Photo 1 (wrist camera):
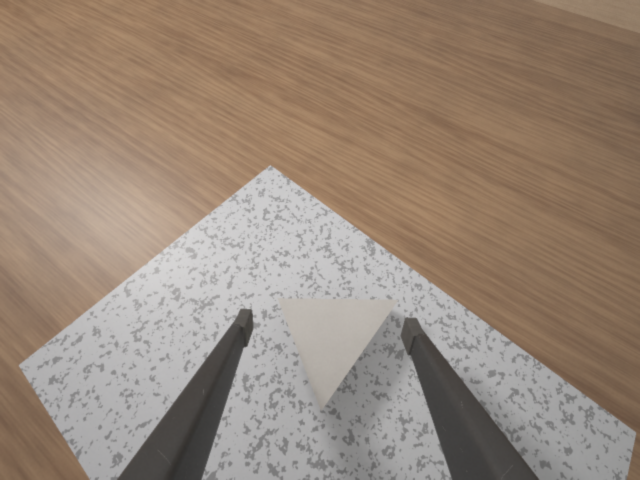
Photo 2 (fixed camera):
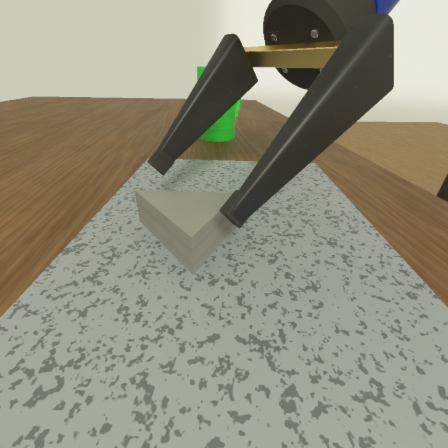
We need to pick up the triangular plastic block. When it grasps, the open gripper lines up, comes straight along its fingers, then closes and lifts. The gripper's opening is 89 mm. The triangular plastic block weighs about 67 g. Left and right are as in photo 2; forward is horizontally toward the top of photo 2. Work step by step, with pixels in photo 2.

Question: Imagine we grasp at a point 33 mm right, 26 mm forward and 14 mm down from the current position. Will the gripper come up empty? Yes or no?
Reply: Open fingertips: (201, 176) and (274, 217)
Their height above the table: 28 mm
Way in: clear.
The fingers overlap it by 3 mm from their tips.
They meet a corner or a slope.
That's too steep for friction to hold.
Answer: Yes
